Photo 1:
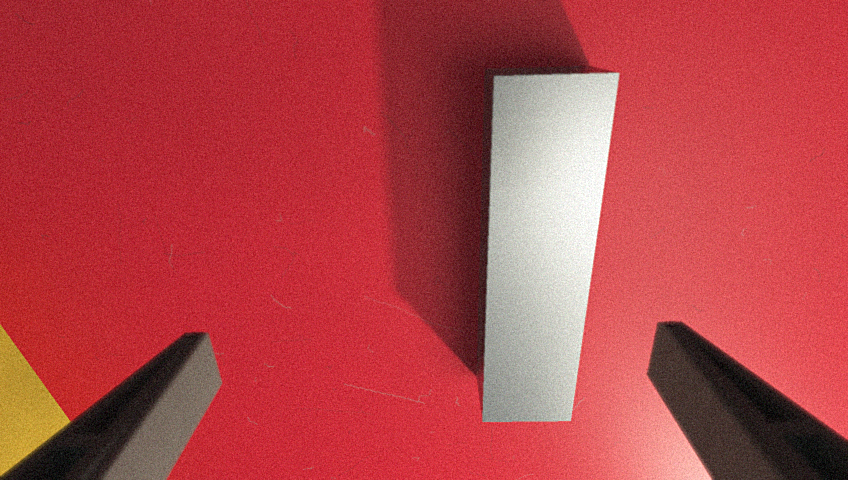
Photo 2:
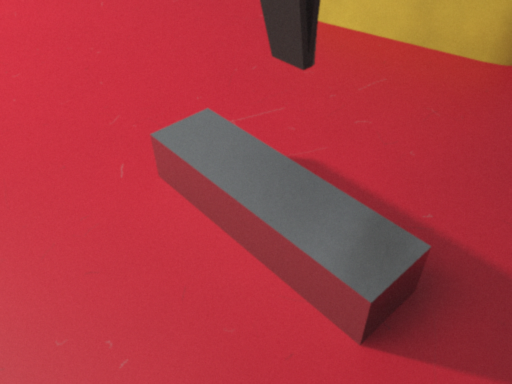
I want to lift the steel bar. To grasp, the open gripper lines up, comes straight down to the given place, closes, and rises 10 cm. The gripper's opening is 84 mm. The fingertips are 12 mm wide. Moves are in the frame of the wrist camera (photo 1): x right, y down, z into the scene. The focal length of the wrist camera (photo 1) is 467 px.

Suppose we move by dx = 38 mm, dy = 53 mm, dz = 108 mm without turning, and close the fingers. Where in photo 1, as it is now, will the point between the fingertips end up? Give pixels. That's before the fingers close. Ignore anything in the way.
(517, 416)

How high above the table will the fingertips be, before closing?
10 mm

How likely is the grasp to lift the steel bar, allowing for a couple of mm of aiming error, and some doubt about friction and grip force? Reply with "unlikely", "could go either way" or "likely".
unlikely

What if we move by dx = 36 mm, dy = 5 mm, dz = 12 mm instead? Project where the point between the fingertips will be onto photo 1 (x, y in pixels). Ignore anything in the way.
(593, 362)

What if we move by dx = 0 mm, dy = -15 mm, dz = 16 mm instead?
(430, 269)

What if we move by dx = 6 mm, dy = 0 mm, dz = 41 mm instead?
(450, 317)

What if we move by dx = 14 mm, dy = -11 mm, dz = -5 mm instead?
(508, 299)
